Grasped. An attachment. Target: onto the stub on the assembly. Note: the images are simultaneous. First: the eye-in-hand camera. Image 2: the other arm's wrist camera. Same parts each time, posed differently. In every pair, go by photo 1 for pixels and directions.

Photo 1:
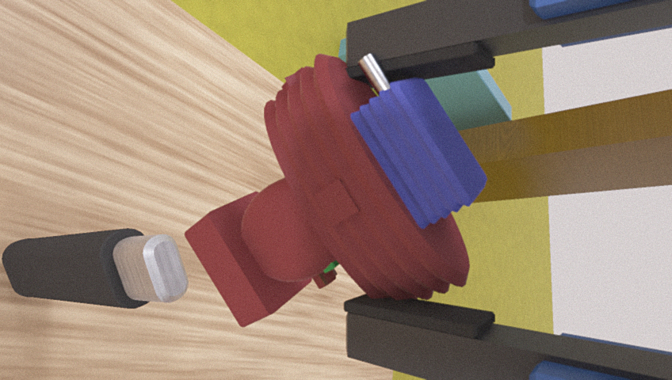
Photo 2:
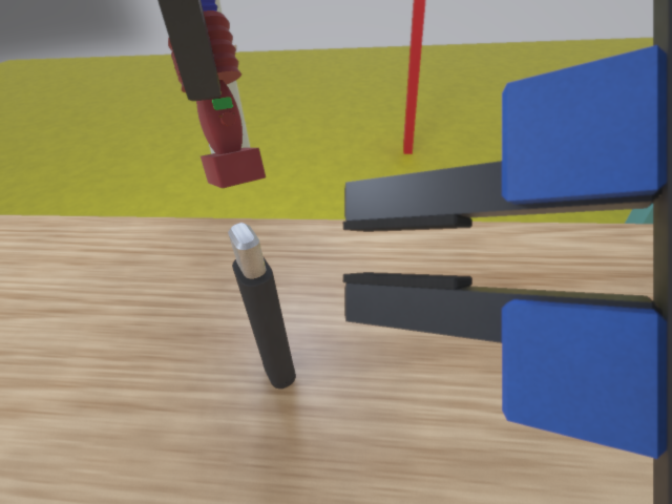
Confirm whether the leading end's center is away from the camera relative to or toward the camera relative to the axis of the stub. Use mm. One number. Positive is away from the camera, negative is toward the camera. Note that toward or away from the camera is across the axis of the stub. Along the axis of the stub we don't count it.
+2.8

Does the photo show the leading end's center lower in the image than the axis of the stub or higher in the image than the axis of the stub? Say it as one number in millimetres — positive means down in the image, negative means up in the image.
-0.9
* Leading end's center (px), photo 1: (237, 265)
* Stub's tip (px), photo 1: (170, 268)
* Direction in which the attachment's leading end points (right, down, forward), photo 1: [-0.69, 0.45, 0.57]

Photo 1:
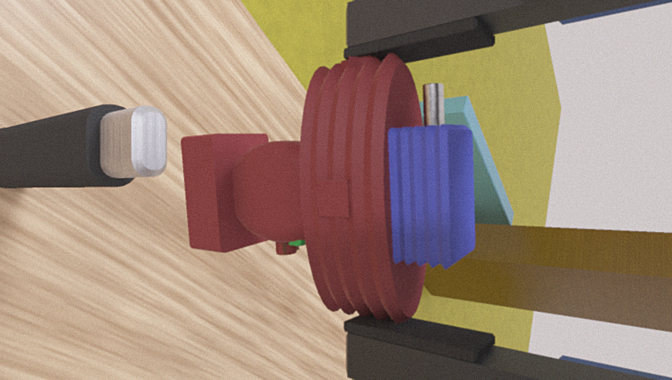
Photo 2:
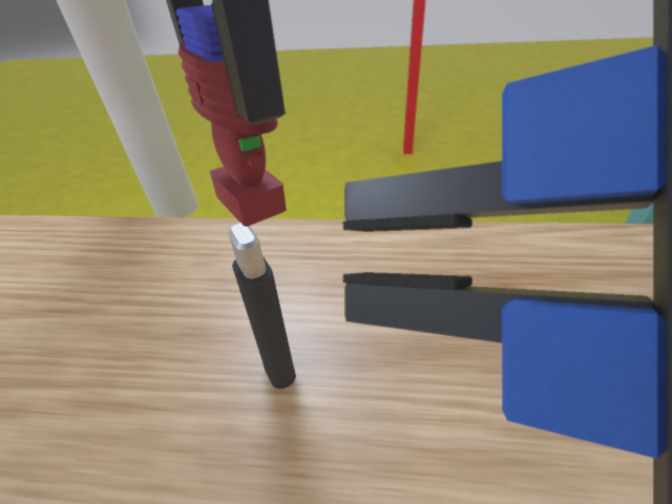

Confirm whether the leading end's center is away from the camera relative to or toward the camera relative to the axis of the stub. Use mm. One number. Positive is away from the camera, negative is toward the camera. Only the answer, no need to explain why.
+2.3

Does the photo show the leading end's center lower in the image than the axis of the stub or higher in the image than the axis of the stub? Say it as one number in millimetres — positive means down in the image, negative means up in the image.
+14.3
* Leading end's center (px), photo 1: (214, 189)
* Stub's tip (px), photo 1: (153, 140)
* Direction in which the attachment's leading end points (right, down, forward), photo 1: [-0.82, -0.01, 0.57]

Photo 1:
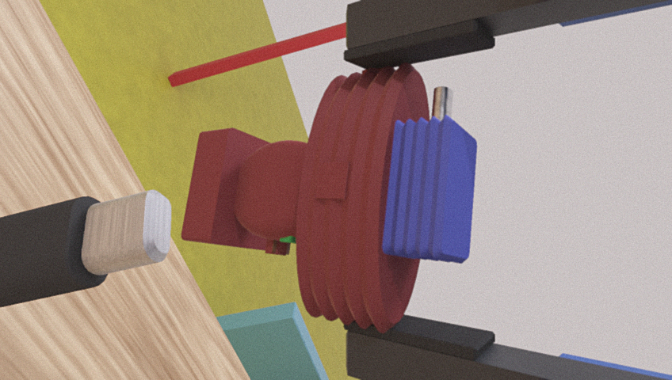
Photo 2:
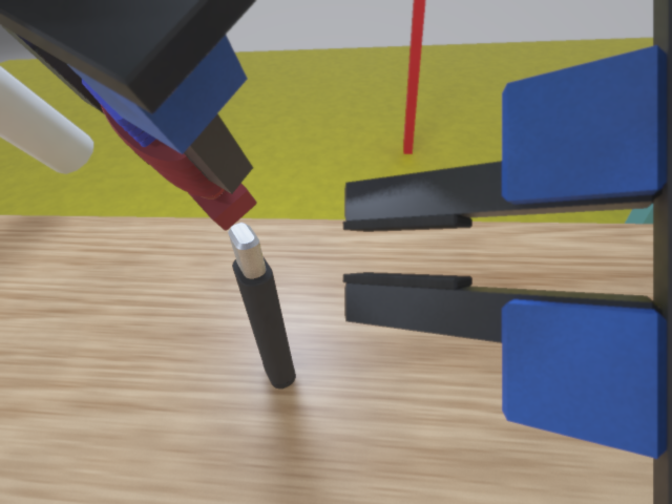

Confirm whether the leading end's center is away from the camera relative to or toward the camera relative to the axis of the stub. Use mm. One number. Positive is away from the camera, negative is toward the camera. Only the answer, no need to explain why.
-0.9

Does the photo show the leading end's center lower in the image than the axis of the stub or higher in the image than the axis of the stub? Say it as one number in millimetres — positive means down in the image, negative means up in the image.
-5.0
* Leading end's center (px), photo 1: (218, 191)
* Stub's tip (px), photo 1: (163, 223)
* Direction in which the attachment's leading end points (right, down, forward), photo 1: [-0.80, 0.00, 0.60]

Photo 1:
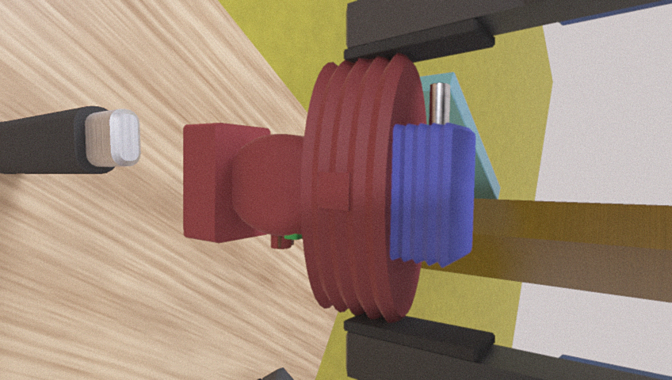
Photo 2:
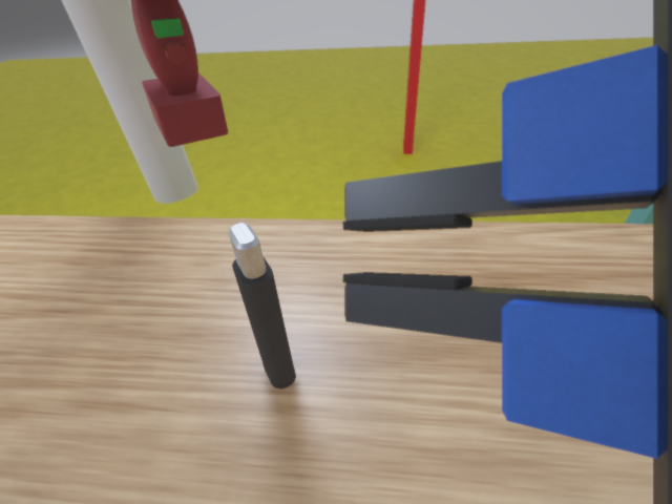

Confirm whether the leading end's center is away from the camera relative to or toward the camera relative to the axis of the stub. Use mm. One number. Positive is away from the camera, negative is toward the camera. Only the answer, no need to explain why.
-10.7

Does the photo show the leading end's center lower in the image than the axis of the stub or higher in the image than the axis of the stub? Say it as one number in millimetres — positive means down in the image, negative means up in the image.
+14.0
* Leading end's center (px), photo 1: (212, 180)
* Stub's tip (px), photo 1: (128, 137)
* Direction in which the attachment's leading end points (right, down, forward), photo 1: [-0.83, -0.05, 0.56]

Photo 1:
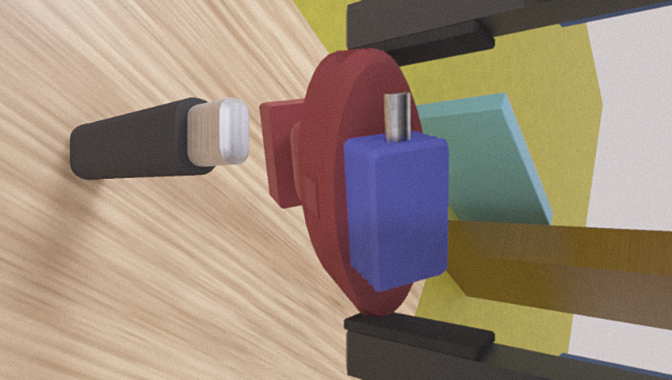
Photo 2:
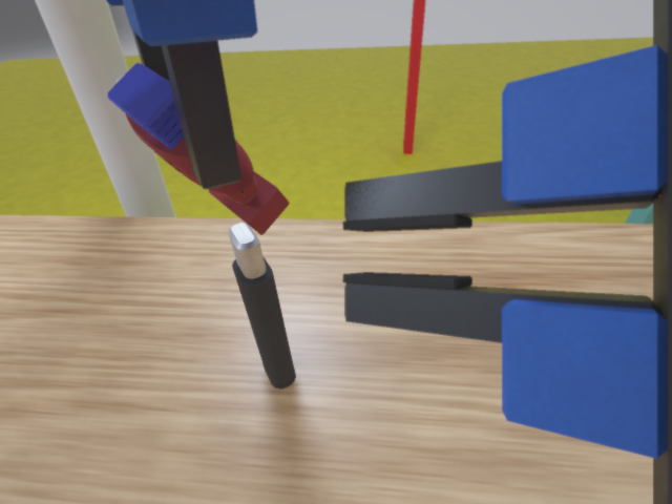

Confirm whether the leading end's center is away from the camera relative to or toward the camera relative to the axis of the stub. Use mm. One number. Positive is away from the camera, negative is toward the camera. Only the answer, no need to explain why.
+6.7

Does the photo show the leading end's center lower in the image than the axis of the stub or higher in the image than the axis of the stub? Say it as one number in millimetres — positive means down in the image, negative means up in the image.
+6.9
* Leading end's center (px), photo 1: (294, 147)
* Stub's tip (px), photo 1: (239, 130)
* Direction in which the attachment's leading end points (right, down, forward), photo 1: [-0.37, -0.26, 0.89]
